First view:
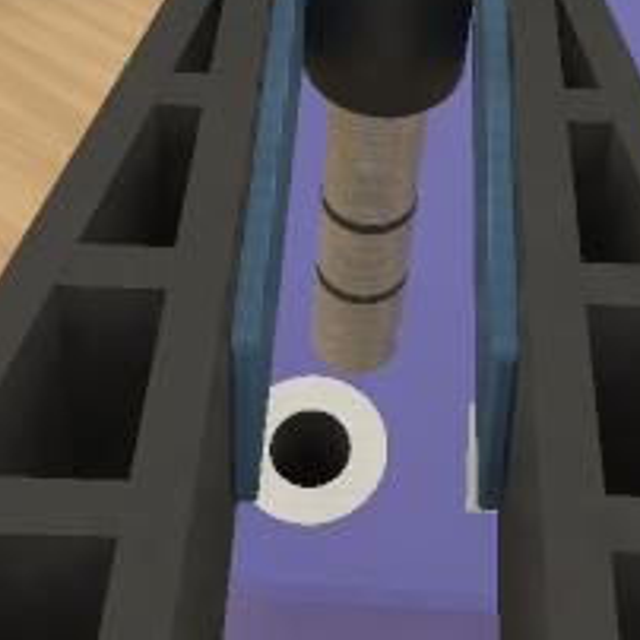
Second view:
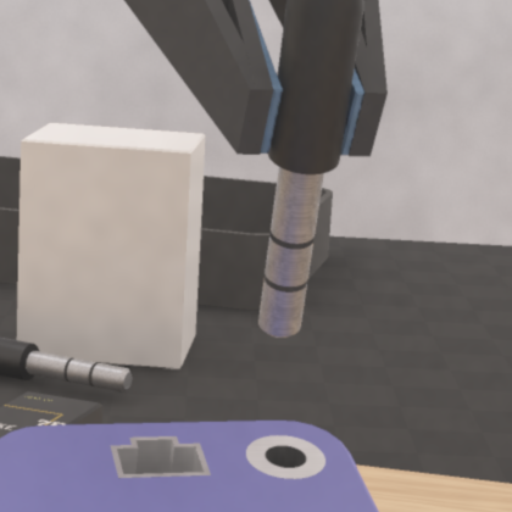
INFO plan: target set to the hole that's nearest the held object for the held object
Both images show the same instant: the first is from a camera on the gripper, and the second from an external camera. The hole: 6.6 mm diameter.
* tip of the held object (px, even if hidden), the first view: (354, 343)
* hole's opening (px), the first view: (310, 448)
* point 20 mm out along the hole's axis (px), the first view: (309, 334)
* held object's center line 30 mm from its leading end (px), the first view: (383, 56)
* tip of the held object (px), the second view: (278, 329)
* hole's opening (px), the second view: (285, 456)
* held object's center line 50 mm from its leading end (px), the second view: (322, 23)
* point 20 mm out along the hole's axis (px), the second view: (301, 344)
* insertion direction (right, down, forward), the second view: [-0.12, 0.89, 0.45]
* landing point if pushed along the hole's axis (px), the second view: (262, 452)
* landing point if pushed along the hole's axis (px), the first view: (351, 467)
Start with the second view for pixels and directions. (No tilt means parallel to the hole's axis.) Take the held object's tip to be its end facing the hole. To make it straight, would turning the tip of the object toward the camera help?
Yes
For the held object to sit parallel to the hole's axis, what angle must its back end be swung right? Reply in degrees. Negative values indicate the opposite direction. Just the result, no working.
-0.6
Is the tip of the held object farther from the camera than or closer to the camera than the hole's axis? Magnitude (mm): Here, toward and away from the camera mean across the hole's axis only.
farther, 0.4 mm
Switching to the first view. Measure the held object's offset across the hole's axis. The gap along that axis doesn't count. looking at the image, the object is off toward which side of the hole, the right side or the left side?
the right side
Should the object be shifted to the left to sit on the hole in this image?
Yes
